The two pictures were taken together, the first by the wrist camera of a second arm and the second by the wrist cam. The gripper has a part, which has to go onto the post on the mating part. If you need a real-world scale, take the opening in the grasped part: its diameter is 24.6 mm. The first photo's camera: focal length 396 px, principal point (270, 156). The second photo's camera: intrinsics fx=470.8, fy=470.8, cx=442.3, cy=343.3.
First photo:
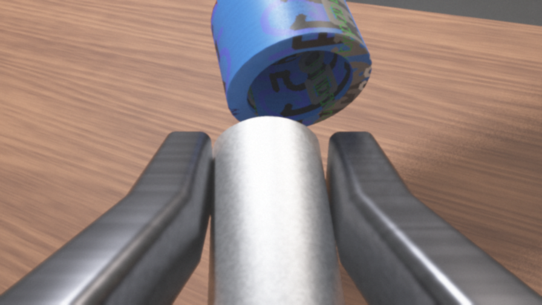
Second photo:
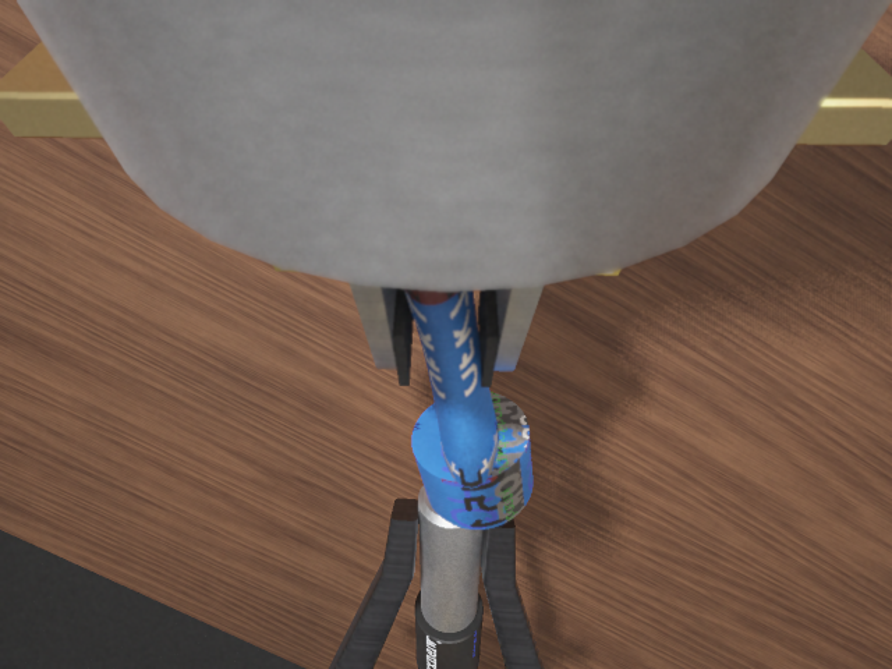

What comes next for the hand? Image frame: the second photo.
Tilt the part's tail end 9° right and 7° to the far side, pivoting on its leading end. Move the part 9 mm left and 4 mm to the far side. Then guide it straight on.
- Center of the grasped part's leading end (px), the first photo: (300, 90)
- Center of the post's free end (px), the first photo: (266, 145)
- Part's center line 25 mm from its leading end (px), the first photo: (274, 13)
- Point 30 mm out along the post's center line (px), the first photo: (260, 53)
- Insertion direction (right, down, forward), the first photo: [0.06, 0.81, -0.58]
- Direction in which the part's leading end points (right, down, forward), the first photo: [0.22, 0.86, -0.46]
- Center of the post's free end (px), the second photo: (451, 494)
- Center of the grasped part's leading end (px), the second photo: (478, 480)
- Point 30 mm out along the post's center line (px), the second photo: (453, 426)
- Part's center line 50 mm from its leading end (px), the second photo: (455, 359)
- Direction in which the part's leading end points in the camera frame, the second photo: [0.17, 0.78, 0.61]
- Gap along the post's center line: 12 mm
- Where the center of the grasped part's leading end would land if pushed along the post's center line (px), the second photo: (477, 506)
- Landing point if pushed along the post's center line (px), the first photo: (306, 131)
